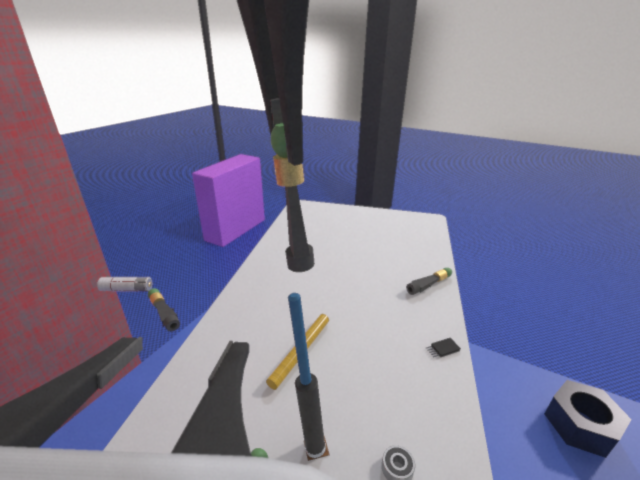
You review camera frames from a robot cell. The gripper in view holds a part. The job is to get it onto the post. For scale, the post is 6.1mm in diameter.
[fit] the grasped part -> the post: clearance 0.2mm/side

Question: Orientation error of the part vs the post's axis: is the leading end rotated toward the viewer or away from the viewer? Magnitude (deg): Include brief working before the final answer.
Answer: If it were straight, the part would be seen about 55° from end-on
It's seen about 58° from end-on
Its back end leans 58 - 55 = 3° away from the viewer, so its leading end points toward the viewer
Answer: 3 degrees toward
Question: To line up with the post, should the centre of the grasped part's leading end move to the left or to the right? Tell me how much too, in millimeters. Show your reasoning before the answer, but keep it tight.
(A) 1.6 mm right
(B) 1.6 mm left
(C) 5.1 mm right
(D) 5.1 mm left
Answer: Leading end at [301, 265], post at [293, 294]
Gap along the axis ≈ 11.8 mm
Pushed straight on, it lands at [303, 285]
Its miss has a component of 10.9 px to the right
Scale that way ≈ 2.13 px/mm
Offset = 10.9 / 2.13 = 5.1 mm
Answer: D
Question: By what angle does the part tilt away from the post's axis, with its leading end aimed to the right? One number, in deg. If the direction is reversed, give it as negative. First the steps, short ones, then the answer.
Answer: Leading end at [301, 265]
50 mm back along its center line: [287, 158]
If it were straight, that would be at [288, 160]
The difference has a component of 0.6 px to the left
At about 2.57 px/mm, that's 0.6 / 2.57 = 0.2 mm
Its back end leans asin(0.2 / 50) = 0° that way
Answer: 0
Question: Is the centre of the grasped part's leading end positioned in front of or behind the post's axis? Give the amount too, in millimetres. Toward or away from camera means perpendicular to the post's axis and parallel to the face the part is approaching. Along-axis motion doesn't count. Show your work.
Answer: Leading end at [301, 265], post at [293, 294]
Gap along the axis ≈ 11.8 mm
Pushed straight on, it lands at [303, 285]
Its miss has a component of 8.1 px away from the viewer
Scale that way ≈ 1.35 px/mm
Offset = 8.1 / 1.35 = 6.0 mm
Answer: 6.0 mm behind
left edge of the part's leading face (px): [287, 267]
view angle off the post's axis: 50 degrees
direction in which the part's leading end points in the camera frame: [0.08, 0.88, 0.47]
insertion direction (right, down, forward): [0.07, 0.85, 0.52]
